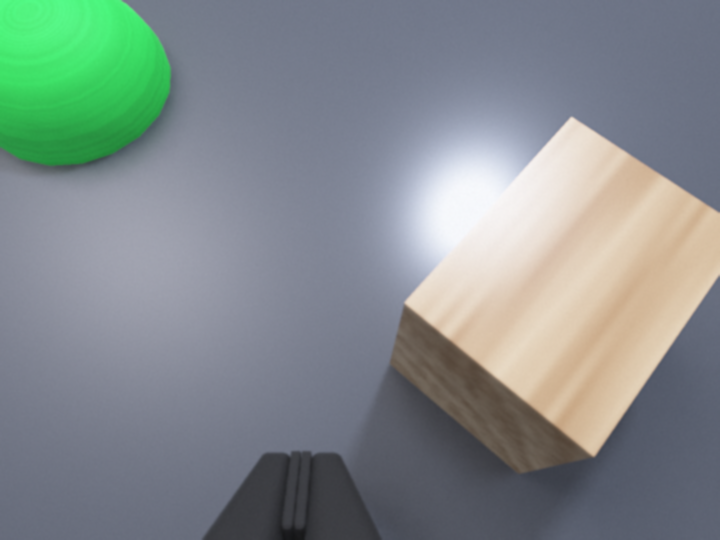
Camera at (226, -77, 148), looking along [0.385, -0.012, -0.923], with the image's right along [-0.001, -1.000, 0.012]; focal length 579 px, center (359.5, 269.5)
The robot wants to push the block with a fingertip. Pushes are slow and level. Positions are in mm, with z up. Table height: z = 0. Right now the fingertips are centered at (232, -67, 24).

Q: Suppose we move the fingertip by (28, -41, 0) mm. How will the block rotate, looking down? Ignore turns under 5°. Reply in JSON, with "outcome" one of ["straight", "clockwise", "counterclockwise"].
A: {"outcome": "straight"}
